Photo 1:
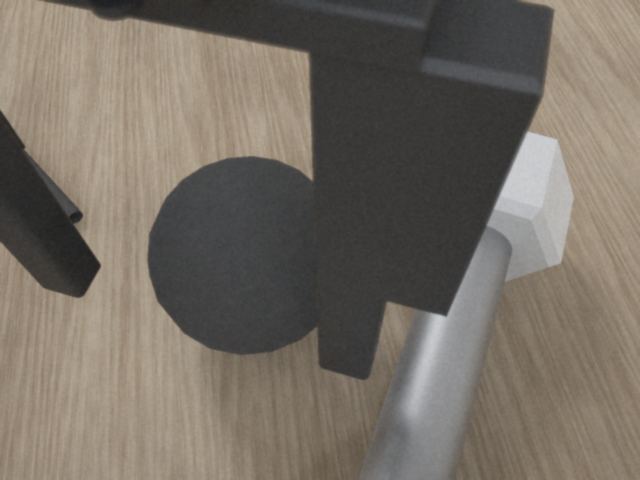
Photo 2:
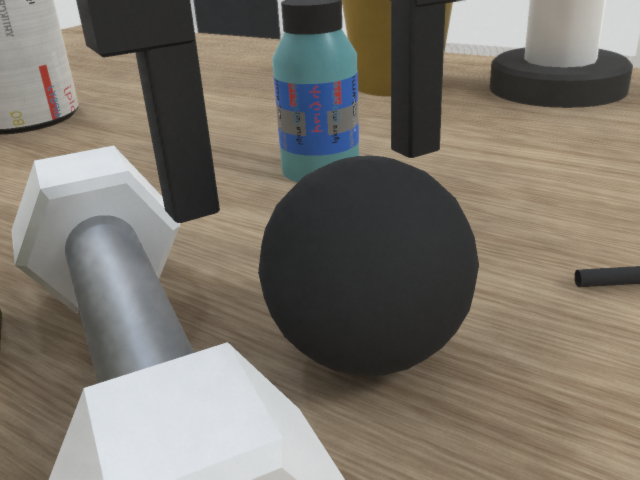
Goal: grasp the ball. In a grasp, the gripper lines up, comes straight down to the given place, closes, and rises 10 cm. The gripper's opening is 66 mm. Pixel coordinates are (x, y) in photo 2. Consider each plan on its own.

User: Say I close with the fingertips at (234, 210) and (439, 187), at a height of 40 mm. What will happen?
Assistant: A finger catches its edge, and pushes it aside.

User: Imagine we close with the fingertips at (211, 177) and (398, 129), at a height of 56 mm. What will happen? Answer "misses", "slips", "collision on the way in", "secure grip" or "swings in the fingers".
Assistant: misses

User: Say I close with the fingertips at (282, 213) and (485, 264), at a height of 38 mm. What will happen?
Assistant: It's held firmly, and lifts cleanly.

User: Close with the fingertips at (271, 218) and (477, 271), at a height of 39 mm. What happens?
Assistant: It's held firmly, and lifts cleanly.
